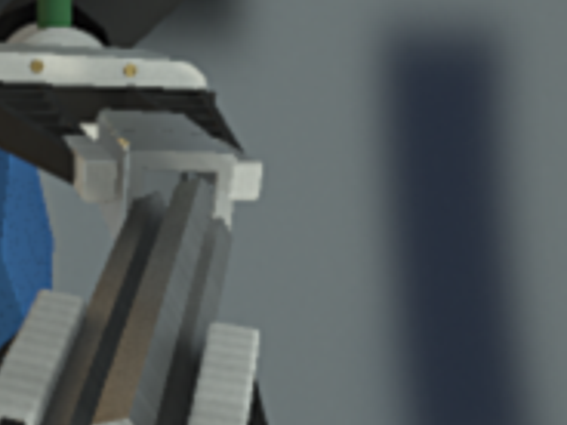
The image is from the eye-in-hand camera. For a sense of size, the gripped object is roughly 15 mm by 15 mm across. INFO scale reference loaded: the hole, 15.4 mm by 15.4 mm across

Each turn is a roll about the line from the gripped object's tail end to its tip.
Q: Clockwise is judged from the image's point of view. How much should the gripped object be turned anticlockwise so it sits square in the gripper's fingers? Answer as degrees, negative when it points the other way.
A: -31
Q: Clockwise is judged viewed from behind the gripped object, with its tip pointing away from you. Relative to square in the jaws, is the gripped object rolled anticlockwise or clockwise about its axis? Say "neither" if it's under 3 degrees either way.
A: anticlockwise
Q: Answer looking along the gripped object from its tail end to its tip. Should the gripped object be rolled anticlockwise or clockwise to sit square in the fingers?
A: clockwise
